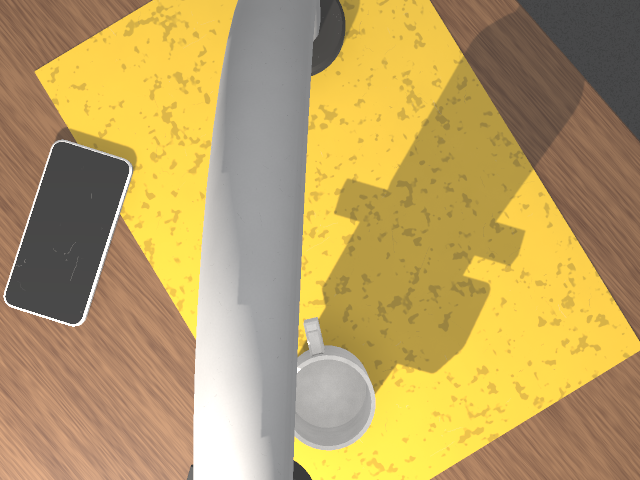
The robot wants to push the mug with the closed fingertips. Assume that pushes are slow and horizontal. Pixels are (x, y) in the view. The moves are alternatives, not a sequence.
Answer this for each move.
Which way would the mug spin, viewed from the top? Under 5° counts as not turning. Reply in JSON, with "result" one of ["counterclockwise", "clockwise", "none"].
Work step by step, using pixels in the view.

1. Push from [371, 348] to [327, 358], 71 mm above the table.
Center of mass: [326, 387]
Looking along the push, its line passes 28 mm right of the center of mass.
Pushing on the right turns it counterclockwise.
Answer: {"result": "counterclockwise"}

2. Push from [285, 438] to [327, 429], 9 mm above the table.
Center of mass: [326, 387]
Looking along the push, its line passes 41 mm right of the center of mass.
Pushing on the right turns it counterclockwise.
Answer: {"result": "counterclockwise"}

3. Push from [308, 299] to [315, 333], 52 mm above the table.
Center of mass: [326, 387]
Looking along the push, its line passes 1 mm left of the center of mass.
That leaves almost no lever to turn it.
Answer: {"result": "none"}

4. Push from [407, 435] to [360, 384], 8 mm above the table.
Center of mass: [326, 387]
Looking along the push, its line passes 22 mm right of the center of mass.
Pushing on the right turns it counterclockwise.
Answer: {"result": "counterclockwise"}
